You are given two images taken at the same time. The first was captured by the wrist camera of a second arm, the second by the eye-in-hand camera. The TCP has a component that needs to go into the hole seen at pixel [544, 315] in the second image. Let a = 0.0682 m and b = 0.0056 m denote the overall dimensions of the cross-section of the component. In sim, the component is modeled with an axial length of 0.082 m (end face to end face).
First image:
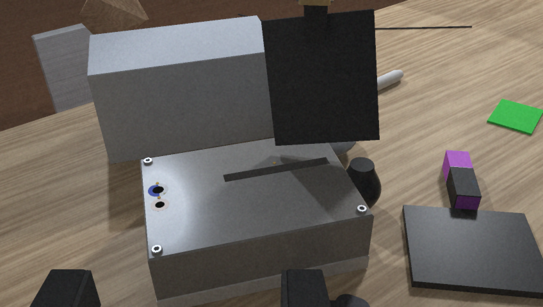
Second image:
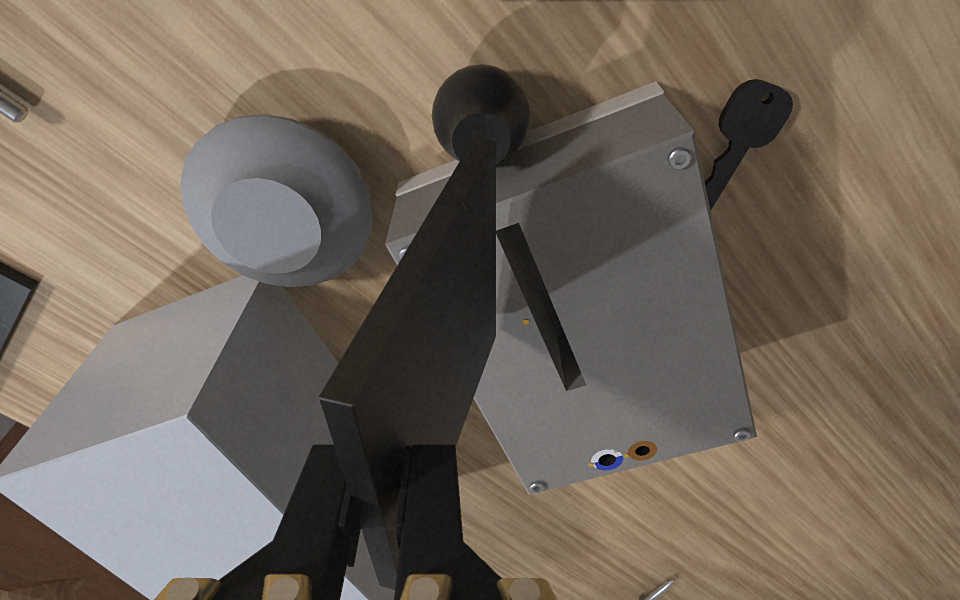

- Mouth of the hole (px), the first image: (277, 169)
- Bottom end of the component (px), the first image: (326, 141)
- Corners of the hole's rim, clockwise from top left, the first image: (222, 174), (326, 156), (329, 163), (225, 182)
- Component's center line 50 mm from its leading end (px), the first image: (320, 66)
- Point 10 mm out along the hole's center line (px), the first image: (276, 156)
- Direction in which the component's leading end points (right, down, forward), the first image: [0.11, 0.94, 0.32]
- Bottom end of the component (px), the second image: (486, 250)
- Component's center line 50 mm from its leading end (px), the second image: (426, 385)
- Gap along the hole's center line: 10.7 mm
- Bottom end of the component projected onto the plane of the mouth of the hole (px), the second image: (486, 231)
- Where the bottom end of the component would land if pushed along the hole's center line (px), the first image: (325, 154)
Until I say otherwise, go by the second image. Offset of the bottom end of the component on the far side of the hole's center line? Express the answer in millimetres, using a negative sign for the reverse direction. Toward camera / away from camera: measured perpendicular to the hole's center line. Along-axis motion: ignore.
-32.9
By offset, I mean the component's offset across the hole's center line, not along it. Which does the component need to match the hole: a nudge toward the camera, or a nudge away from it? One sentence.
It needs a nudge away from the camera.
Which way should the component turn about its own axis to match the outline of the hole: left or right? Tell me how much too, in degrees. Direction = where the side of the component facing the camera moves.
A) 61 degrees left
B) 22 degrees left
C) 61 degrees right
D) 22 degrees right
B
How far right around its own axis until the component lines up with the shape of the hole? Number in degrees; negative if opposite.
-22
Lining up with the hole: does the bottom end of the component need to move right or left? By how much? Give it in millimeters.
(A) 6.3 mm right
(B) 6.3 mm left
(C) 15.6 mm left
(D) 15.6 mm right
D
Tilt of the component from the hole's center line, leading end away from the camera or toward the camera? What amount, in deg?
Toward, 6 degrees
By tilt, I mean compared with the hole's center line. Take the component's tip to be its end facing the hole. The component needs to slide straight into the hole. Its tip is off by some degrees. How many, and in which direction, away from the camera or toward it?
6 degrees, toward the camera.
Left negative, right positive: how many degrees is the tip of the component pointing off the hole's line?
17°
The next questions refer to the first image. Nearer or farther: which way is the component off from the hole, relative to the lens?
Farther
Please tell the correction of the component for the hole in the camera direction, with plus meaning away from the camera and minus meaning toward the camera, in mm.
-17.2 mm
